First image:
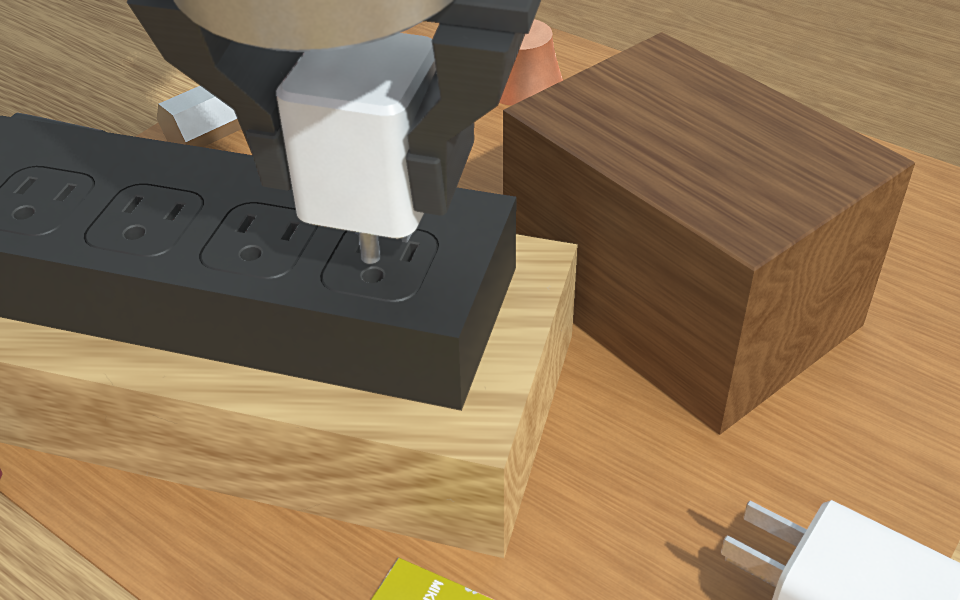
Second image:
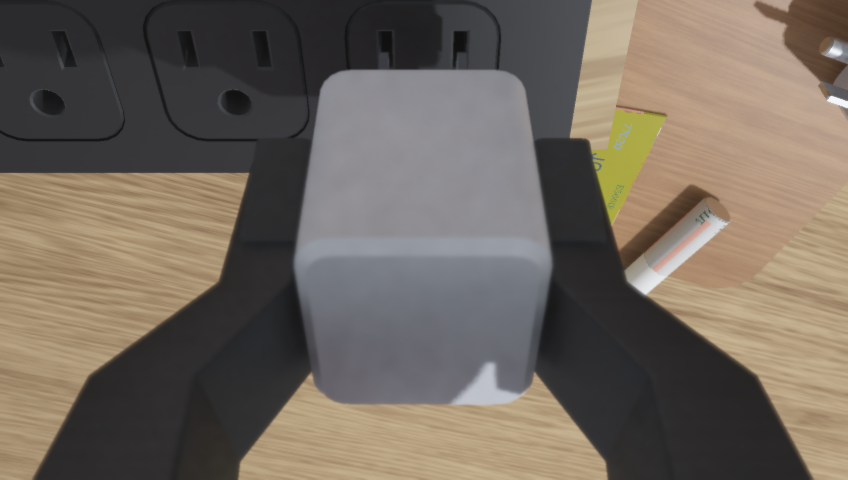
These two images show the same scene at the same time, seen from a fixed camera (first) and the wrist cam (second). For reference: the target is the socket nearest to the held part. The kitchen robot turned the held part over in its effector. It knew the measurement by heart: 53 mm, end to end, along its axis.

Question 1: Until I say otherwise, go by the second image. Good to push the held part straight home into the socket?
Yes. It's lined up and straight, so slide it straight in.
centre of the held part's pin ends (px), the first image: (378, 244)
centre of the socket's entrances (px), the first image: (380, 259)
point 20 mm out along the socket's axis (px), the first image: (374, 199)
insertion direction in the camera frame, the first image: [0.02, 0.73, 0.69]
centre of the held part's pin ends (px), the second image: (422, 93)
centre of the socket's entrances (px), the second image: (422, 76)
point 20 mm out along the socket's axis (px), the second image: (422, 146)
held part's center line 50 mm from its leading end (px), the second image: (423, 320)
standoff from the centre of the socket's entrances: 5 mm
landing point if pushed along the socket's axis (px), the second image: (422, 76)
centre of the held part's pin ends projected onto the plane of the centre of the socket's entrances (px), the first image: (380, 259)
